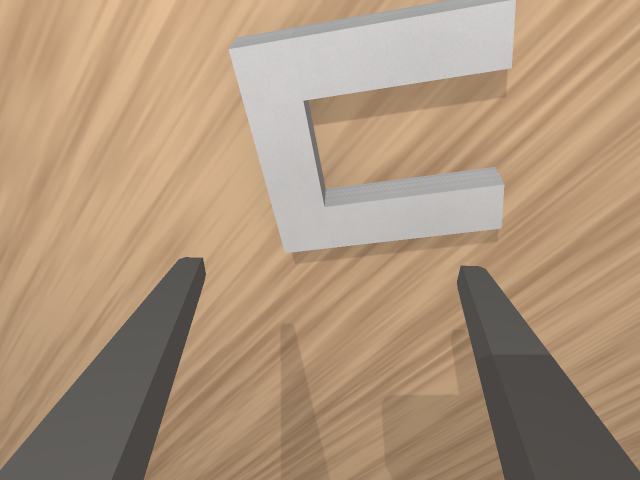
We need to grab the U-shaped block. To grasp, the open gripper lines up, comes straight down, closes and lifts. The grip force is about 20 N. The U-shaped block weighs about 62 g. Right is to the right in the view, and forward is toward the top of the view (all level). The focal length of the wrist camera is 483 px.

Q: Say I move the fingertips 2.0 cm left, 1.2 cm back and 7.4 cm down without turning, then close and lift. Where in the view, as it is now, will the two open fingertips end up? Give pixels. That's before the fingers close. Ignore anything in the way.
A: (202, 169) and (369, 173)

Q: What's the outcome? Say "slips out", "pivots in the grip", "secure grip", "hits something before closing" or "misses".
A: secure grip
